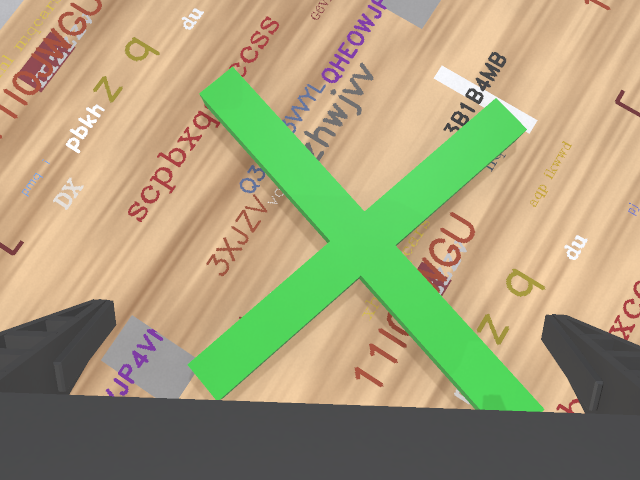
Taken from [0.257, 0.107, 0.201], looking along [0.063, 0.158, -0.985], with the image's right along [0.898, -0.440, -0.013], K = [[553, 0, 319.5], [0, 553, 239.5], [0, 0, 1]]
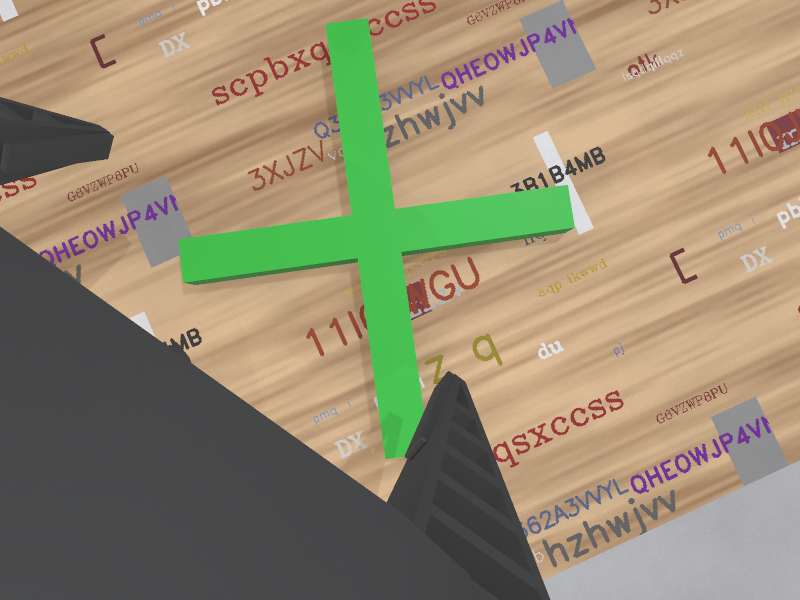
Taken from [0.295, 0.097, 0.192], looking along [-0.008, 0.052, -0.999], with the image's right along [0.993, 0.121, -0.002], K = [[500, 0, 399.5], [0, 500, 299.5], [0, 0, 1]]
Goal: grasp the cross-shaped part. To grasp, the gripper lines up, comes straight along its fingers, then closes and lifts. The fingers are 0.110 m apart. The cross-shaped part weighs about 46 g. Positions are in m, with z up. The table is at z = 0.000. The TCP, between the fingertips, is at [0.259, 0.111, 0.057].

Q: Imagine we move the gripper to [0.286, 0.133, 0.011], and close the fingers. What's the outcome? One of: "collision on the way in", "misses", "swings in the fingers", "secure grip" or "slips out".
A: slips out

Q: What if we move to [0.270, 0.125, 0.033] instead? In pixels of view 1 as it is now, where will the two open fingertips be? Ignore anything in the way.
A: [161, 256] and [520, 268]

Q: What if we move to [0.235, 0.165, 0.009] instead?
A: [47, 210] and [354, 219]

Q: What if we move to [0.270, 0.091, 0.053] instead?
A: [191, 361] and [614, 376]
